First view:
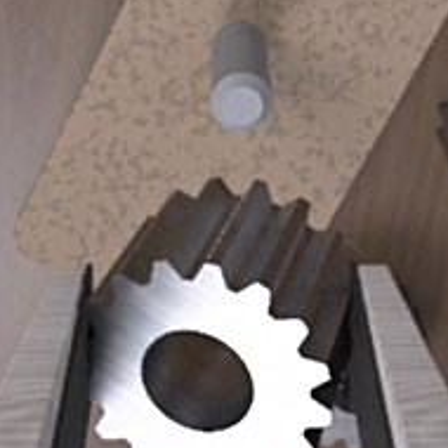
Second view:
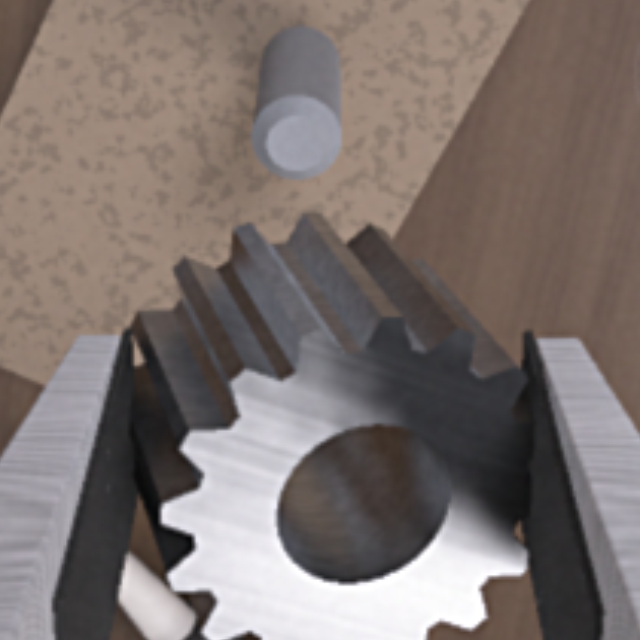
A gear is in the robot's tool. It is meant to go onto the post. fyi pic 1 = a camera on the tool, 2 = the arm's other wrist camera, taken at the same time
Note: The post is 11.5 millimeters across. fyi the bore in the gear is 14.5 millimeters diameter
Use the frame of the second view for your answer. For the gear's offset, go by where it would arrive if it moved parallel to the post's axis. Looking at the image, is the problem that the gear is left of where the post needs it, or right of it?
It's right of it.
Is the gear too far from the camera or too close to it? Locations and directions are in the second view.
Too close to the camera, by 1 mm.
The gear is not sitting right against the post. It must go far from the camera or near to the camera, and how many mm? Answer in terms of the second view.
Far from the camera, by 1 mm.
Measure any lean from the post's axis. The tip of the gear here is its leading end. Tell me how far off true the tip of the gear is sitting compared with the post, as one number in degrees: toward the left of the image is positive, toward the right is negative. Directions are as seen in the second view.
17°
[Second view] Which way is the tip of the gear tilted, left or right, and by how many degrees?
Left, 17 degrees
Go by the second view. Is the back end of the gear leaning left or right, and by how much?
Right, 17°
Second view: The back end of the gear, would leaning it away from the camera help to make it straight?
Yes
